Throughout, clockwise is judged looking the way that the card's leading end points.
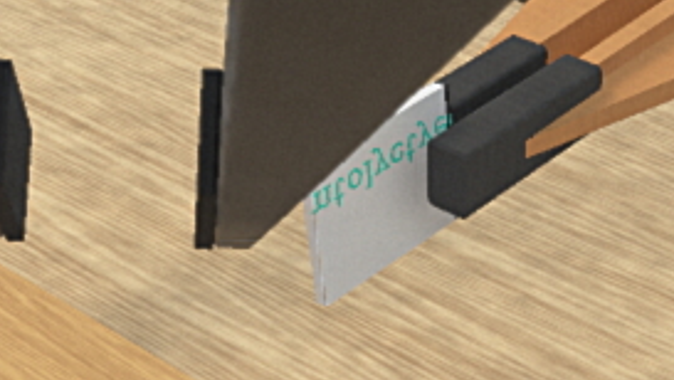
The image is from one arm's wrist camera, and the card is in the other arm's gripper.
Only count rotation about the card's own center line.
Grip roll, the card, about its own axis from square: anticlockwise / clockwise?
Clockwise
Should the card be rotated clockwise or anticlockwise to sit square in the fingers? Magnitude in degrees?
Anticlockwise, 6°
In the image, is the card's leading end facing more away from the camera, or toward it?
Toward
